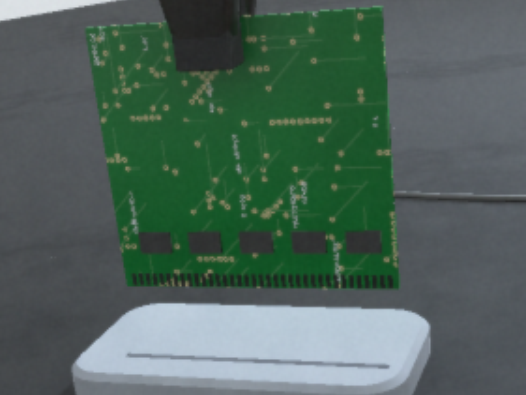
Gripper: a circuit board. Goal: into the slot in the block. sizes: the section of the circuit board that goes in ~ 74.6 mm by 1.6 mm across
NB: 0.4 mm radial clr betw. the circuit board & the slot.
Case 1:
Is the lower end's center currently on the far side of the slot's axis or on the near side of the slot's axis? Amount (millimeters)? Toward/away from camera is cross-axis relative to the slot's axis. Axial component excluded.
Near side, 1 mm

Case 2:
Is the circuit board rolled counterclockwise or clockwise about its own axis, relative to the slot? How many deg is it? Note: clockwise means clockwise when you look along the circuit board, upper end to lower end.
Counterclockwise, 1.3°

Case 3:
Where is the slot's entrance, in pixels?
(252, 360)

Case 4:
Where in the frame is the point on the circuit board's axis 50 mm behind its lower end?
(236, 97)

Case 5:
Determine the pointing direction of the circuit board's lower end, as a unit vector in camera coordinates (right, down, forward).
[0.11, 0.92, 0.38]

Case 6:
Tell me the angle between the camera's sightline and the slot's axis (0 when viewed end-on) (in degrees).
65.3°

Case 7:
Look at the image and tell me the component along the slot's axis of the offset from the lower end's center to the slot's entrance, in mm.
21 mm

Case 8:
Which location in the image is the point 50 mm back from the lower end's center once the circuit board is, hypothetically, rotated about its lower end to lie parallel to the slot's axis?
(236, 97)

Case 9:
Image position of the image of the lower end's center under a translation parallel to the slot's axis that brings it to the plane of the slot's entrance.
(266, 361)
